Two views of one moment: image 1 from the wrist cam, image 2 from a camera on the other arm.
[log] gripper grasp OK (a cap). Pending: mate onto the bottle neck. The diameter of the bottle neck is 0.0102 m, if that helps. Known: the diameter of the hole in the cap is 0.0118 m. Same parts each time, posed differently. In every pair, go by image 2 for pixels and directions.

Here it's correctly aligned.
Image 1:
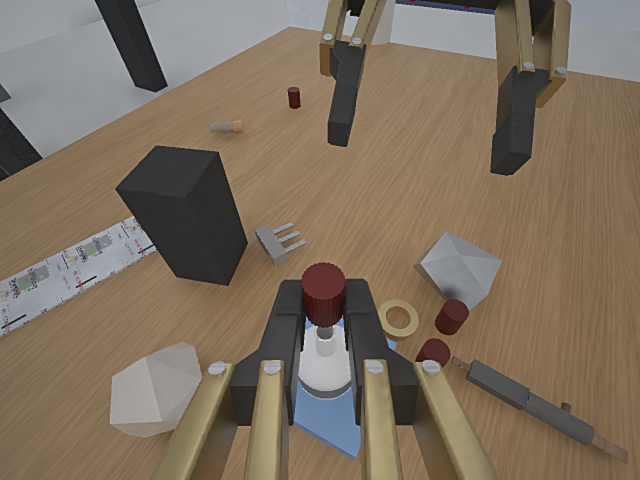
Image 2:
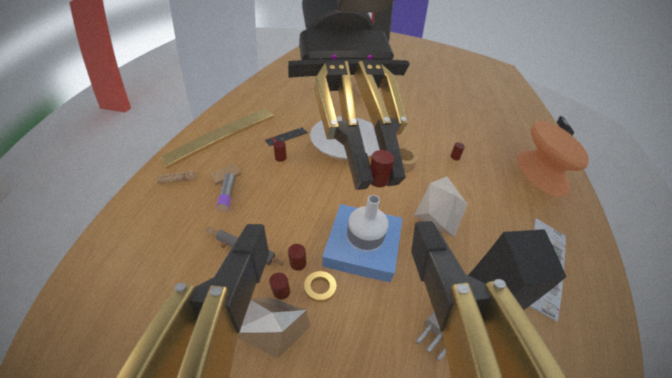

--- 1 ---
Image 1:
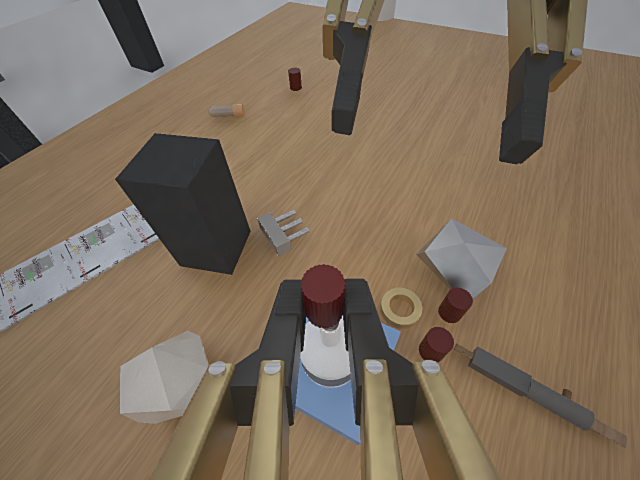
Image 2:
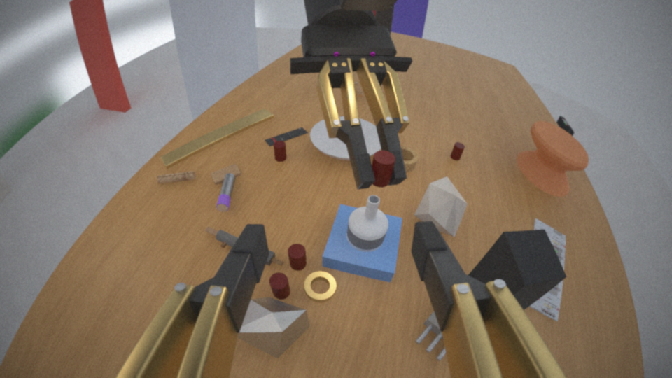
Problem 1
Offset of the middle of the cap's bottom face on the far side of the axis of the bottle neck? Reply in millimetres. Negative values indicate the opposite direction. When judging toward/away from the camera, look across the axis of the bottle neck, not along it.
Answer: 2.9
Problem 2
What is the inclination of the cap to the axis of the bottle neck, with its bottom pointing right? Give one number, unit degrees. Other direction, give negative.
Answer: 0
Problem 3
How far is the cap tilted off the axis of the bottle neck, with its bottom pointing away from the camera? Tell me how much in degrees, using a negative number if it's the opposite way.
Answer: 0

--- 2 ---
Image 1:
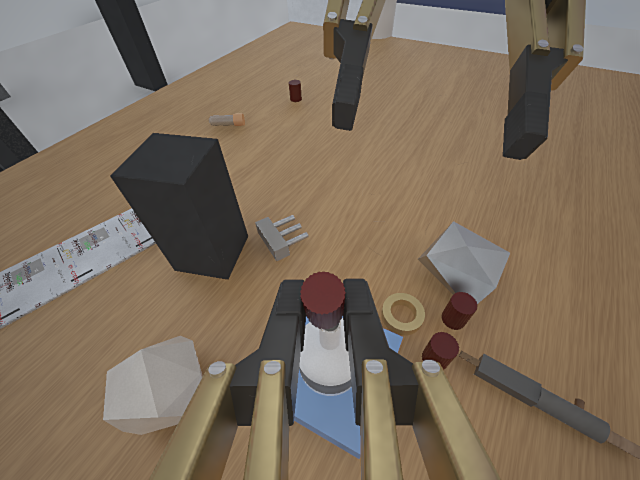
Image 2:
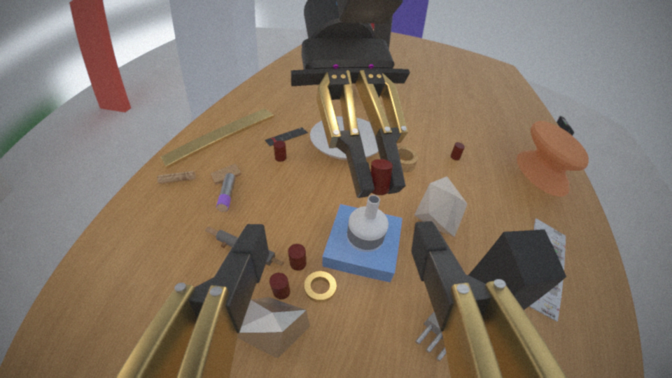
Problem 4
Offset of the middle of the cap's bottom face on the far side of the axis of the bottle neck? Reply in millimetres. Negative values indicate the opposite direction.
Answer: 0.7
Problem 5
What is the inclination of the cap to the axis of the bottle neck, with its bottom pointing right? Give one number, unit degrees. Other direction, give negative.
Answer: 4
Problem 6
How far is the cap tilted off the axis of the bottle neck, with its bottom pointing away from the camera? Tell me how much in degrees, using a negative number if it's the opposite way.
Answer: -10

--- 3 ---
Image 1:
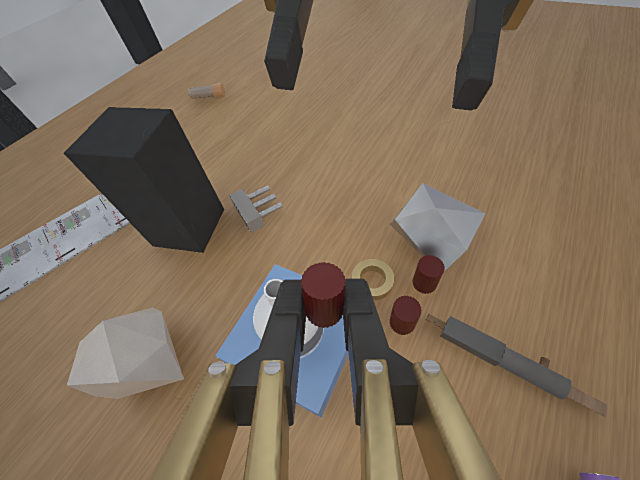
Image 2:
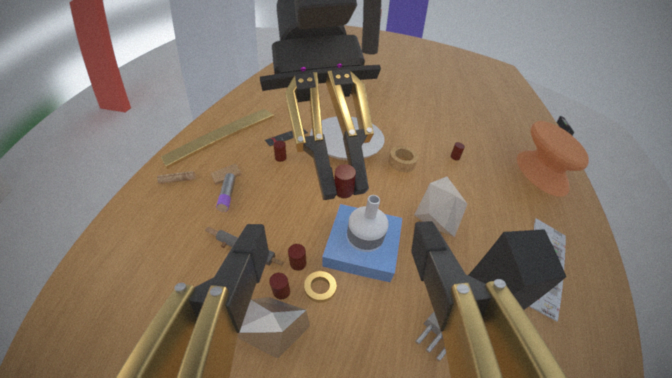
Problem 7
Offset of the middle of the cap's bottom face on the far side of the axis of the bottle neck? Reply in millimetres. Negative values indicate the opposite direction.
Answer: 2.3
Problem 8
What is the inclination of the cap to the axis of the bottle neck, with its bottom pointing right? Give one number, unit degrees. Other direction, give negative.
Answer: 2
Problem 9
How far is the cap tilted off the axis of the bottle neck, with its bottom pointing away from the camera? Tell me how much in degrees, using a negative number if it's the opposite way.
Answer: 6

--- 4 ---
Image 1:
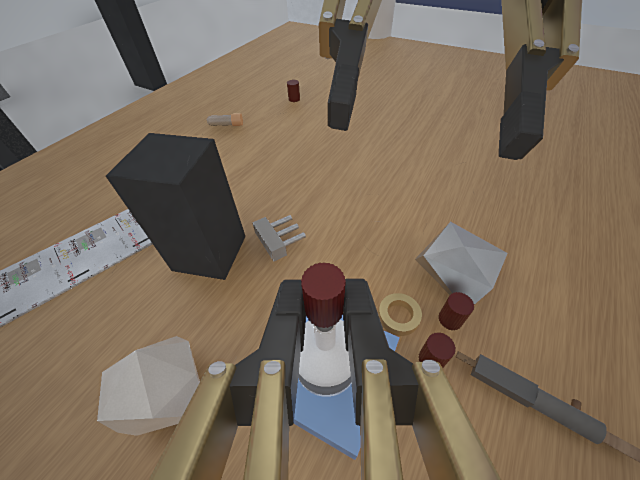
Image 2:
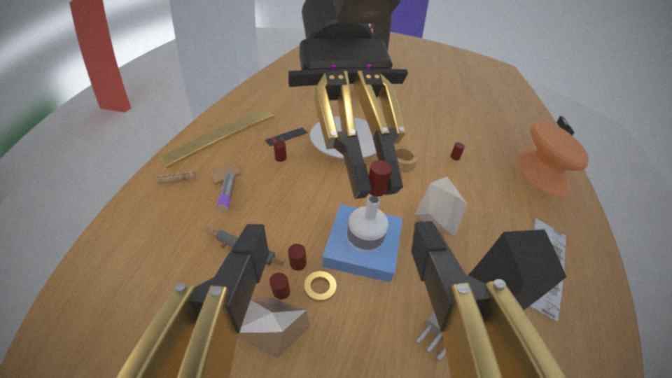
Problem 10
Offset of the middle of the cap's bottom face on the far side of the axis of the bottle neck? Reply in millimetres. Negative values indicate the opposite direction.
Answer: -0.4
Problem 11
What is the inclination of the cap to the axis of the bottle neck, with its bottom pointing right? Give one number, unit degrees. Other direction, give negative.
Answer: 0
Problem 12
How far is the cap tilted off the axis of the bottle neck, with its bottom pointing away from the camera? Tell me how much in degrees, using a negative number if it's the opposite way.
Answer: 0
